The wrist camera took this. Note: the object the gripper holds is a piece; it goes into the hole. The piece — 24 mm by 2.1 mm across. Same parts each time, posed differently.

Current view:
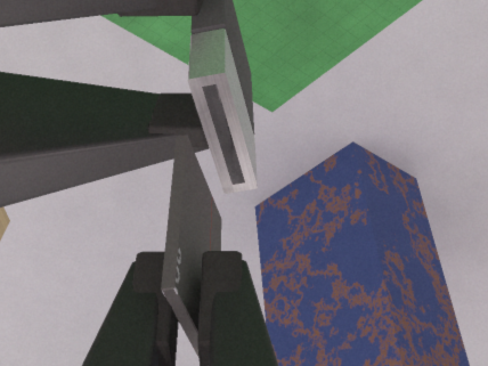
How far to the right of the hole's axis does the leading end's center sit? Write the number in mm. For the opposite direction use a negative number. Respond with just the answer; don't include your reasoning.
-4
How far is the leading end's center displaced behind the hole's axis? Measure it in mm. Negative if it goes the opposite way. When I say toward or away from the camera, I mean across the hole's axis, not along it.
+10
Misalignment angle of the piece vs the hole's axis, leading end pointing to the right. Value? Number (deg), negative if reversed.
+1.2
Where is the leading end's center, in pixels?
(200, 179)
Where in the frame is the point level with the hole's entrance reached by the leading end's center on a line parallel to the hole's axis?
(200, 176)
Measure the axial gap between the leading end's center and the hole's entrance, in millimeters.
1 mm

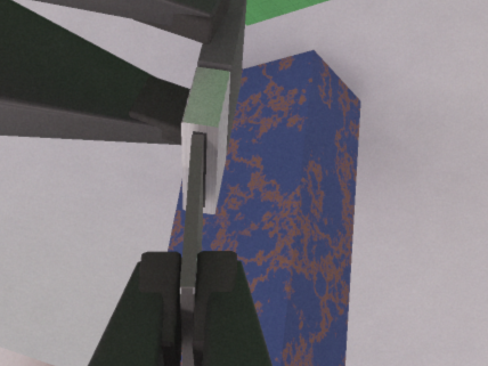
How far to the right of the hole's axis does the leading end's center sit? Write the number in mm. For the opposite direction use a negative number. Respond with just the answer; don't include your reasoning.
0
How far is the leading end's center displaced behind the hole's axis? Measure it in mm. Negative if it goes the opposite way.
0
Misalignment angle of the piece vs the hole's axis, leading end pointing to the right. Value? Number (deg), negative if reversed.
-6.8
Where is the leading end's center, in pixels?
(197, 179)
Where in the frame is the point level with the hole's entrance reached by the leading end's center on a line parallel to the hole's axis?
(199, 171)
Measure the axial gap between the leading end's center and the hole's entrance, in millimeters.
2 mm

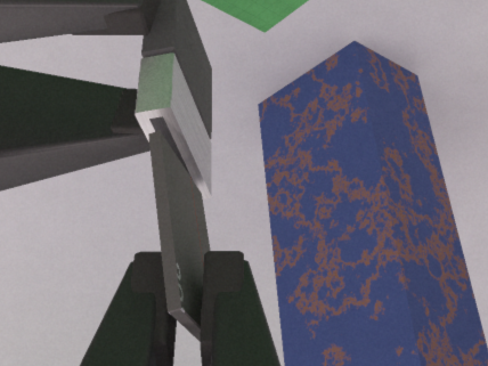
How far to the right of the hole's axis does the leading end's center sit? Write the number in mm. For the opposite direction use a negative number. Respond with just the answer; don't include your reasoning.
0
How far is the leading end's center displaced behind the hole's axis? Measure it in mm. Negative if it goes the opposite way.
-2
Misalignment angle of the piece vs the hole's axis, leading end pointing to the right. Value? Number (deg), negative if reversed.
-8.7
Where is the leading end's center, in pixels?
(176, 164)
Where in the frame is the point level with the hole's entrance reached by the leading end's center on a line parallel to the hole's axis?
(177, 152)
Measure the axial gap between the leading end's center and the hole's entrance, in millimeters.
3 mm

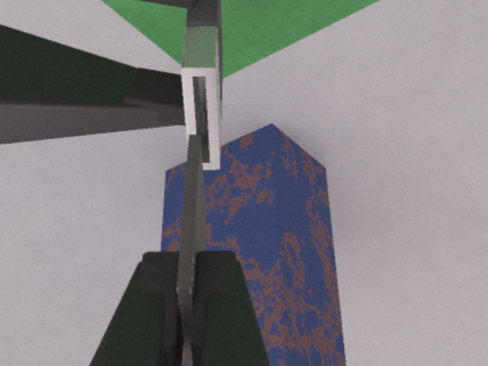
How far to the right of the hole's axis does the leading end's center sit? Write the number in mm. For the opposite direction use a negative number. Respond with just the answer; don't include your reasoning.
0
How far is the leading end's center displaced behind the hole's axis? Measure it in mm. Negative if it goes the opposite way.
0
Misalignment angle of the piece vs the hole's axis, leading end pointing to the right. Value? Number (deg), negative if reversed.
0.0
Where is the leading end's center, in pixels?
(198, 179)
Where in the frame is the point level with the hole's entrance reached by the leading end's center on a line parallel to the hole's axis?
(201, 121)
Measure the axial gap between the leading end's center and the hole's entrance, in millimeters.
16 mm
